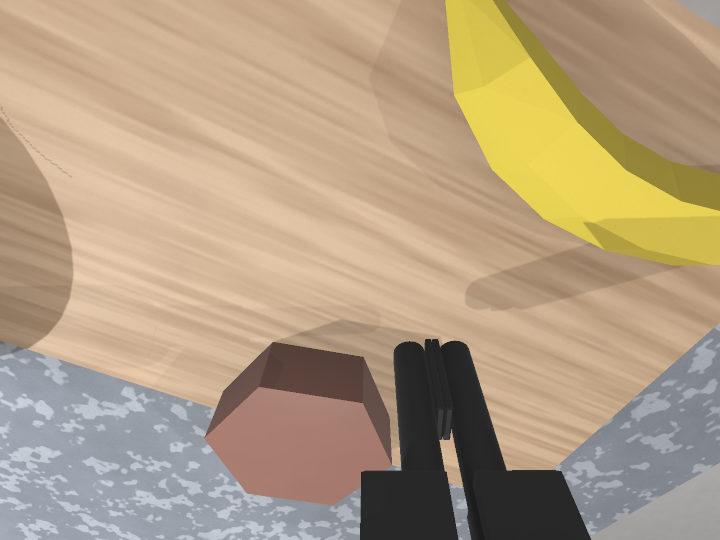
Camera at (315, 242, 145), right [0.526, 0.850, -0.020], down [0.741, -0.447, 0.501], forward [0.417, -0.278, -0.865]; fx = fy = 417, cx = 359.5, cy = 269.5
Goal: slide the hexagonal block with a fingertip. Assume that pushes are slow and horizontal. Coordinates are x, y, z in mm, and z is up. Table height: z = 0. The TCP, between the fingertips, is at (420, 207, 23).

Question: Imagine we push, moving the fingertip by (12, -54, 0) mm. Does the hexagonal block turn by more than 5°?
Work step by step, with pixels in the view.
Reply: The push goes from (430, 353) to (331, 420).
In the view, it goes mostly left.
The center of mass is at (304, 426). Projected to the push's height, it's at (301, 443).
The push's line passes through the center of mass.
Pushing left, through the center of mass, slides it with almost no turn.
Answer: No.
